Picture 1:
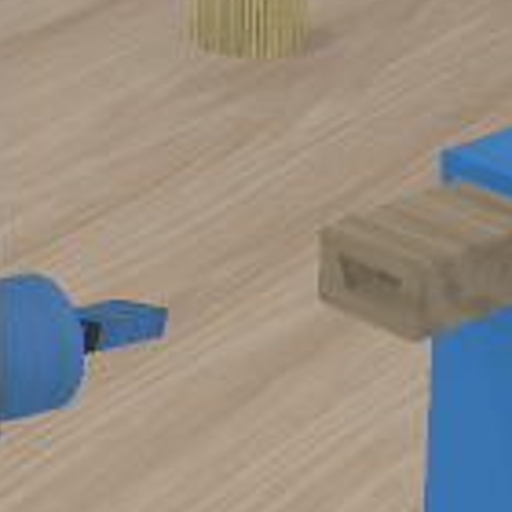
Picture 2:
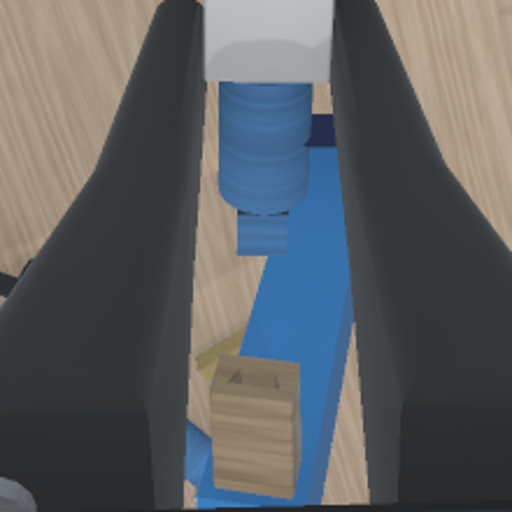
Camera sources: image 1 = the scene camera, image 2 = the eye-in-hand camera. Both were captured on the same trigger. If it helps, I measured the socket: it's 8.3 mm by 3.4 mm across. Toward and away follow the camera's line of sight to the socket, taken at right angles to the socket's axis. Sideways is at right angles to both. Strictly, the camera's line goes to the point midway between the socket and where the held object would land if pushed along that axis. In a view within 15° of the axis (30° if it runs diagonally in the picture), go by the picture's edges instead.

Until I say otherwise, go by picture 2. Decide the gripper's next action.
Tilt the held part's tail end 2° left and 5° farther from the camera, pivoting on its leading end. Turn it 12° clockwise, as seen from its tail end. Shift the held part 1.4 mm left and 3.6 mm farther from the camera. Then slide it straight in.

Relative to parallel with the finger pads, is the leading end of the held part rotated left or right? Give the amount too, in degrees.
2° left
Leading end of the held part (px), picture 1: [145, 318]
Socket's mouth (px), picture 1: [368, 283]
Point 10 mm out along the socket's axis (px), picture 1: [294, 310]
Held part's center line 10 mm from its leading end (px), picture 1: [56, 337]
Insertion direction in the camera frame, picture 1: [0.74, -0.12, 0.66]
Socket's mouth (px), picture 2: [255, 377]
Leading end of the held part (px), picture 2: [261, 249]
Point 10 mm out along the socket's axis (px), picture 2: [254, 325]
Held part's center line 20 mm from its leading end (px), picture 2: [264, 137]
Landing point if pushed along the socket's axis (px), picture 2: [264, 395]
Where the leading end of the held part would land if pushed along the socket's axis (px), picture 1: [353, 244]

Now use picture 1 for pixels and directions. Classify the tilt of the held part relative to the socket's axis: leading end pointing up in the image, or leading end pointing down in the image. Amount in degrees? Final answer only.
6° down

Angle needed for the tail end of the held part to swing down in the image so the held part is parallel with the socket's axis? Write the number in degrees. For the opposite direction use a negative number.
6
